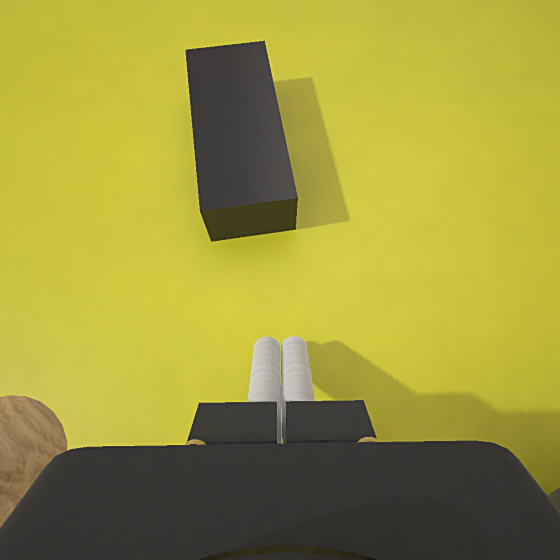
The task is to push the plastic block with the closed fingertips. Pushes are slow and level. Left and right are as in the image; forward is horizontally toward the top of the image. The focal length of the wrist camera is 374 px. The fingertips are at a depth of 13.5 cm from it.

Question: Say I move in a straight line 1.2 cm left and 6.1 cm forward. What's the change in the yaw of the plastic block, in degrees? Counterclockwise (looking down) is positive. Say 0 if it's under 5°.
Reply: 0
